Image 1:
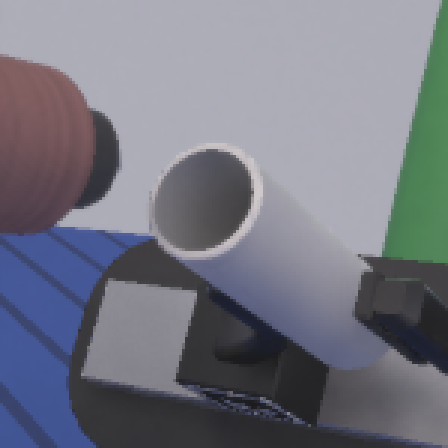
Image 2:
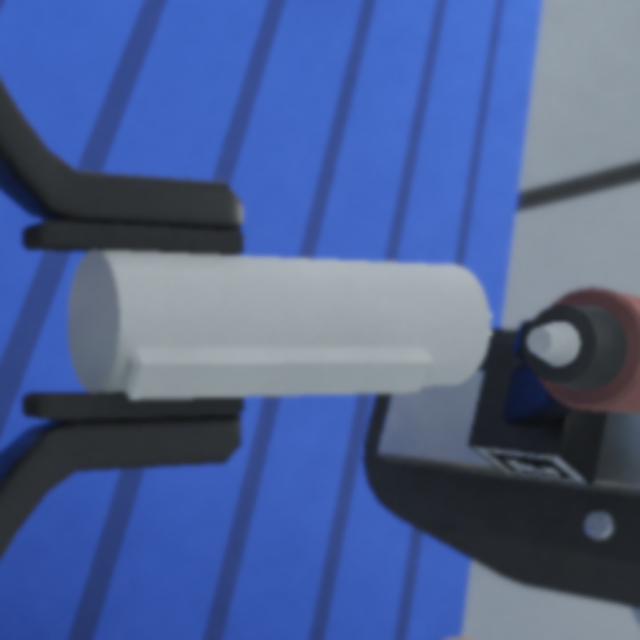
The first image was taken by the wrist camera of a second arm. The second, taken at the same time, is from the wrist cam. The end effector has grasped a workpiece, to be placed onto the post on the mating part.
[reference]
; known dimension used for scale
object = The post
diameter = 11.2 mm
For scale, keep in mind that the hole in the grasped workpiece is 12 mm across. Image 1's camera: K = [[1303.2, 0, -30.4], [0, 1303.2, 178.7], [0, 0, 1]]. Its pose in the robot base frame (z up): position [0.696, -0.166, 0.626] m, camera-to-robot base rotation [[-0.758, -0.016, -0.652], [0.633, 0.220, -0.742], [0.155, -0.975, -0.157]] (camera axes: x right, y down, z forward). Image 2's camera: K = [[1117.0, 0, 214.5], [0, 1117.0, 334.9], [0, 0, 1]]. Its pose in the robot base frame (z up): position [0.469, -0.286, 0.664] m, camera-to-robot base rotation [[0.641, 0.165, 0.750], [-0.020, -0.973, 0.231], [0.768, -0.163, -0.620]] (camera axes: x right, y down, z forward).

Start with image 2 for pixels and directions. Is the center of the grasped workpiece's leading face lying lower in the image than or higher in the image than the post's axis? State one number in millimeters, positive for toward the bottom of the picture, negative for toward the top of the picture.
-0.3

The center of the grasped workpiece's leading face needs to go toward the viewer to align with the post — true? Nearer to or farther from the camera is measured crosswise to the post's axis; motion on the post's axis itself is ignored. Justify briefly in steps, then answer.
Image 2: leading end at [450, 325], post at [539, 341]
Image 1: leading end at [202, 199], post at [109, 163]
Let g be the gap along the axis, d the offset away from image 2's camera, and s the offset downward in image 2
s ≈ -0.3 mm
In image 2 it looks 10.0 mm out along the axis: 0.49 g + 0.87 d = 10.0
In image 1 it looks 2.3 mm across the axis (down is positive): 0.98 d + 0.22 s = 2.3
Solving: g = 16.1 mm, d = 2.4 mm
=> yes

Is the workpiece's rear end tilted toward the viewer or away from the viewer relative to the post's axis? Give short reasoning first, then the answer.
Leading end at [450, 325]
30 mm back along its center line: [222, 322]
If it were straight, that would be at [277, 299]
The difference has a component of 60.6 px away from the viewer
At about 7.23 px/mm, that's 60.6 / 7.23 = 8.4 mm
Its rear end leans asin(8.4 / 30) = 16° that way, so its leading end points toward the viewer
=> away

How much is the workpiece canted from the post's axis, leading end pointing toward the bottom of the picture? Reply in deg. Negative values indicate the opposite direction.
-6
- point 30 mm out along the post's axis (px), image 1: [266, 188]
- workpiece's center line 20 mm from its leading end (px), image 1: [277, 259]
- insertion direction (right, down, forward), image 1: [-0.69, -0.09, -0.72]
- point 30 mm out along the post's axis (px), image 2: [396, 319]
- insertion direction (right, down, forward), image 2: [0.71, 0.08, 0.70]
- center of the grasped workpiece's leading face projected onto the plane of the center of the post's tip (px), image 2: [522, 336]
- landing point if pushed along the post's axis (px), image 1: [112, 186]
